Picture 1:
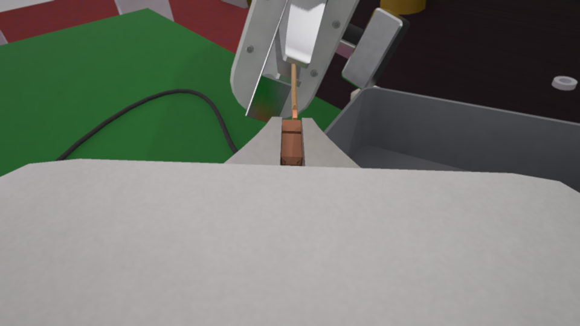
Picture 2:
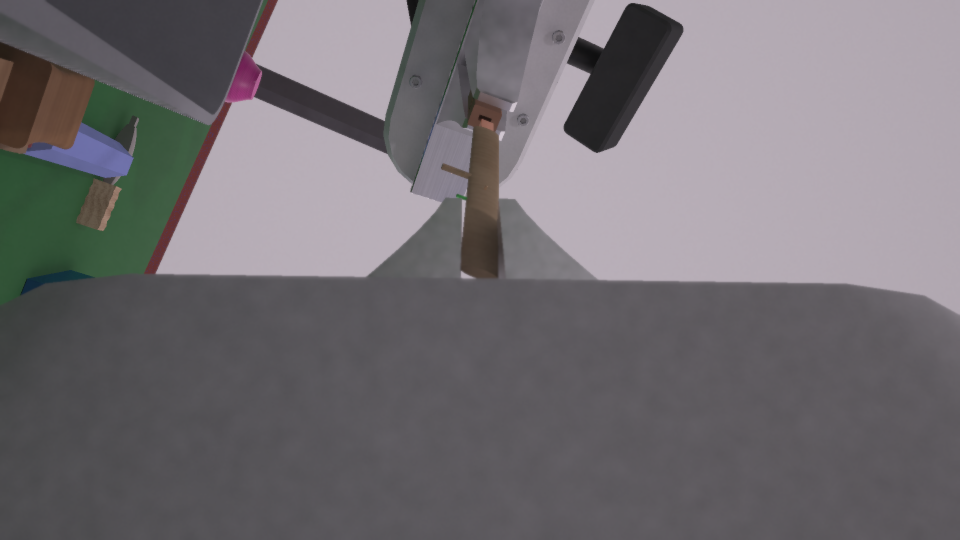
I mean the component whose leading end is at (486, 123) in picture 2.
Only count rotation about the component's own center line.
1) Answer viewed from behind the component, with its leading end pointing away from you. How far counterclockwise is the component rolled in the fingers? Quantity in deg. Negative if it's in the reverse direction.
-20.2

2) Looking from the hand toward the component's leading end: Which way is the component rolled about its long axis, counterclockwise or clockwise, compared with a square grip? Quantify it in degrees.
clockwise, 20.2 degrees
